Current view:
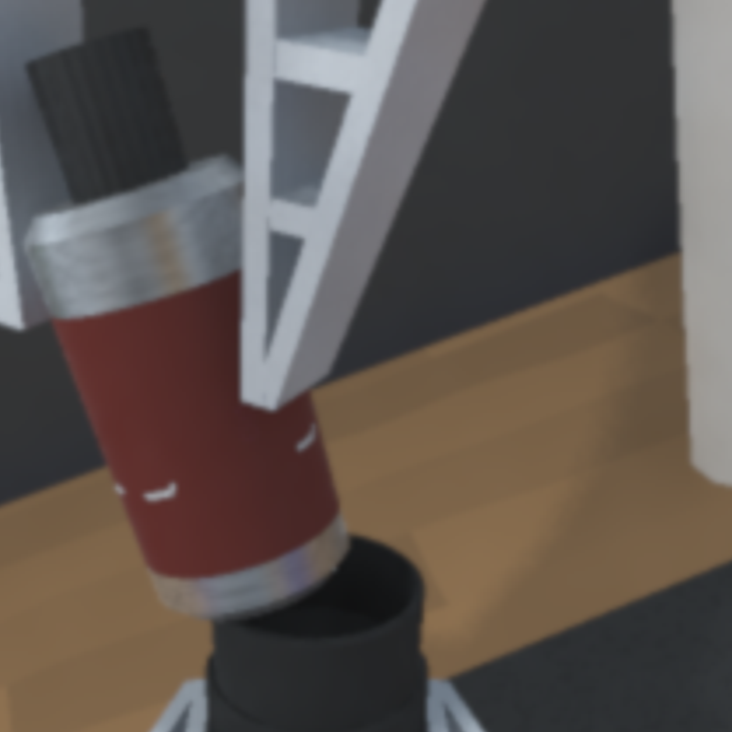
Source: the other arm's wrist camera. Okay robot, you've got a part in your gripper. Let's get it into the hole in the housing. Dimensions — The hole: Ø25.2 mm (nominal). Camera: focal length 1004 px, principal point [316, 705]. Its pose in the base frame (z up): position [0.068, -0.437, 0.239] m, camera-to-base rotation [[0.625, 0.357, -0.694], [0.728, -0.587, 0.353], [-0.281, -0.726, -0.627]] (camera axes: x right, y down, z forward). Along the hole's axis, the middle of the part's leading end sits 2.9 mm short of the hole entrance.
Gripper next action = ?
Swing the part's back end 14 deg right and 6 deg toward the camera, pivoting on its leading end. Shift the part 7 mm right and 4 mm away from the camera. Then push it straight in.
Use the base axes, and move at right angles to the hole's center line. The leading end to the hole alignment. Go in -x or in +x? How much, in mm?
+x, 2 mm
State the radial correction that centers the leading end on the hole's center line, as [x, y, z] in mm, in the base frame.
[1.7, 7.8, -2.2]
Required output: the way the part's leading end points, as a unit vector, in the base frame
[0.08, -0.11, -0.99]
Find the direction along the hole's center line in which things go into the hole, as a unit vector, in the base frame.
[-0.16, -0.24, -0.96]
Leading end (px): [257, 578]
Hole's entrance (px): [316, 581]
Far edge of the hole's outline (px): [313, 533]
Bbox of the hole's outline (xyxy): [218, 533, 415, 637]
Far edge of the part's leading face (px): [260, 544]
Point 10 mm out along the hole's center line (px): [316, 510]
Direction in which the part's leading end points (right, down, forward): [0.25, 0.81, 0.53]
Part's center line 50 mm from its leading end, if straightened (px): [236, 107]
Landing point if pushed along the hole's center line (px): [258, 597]
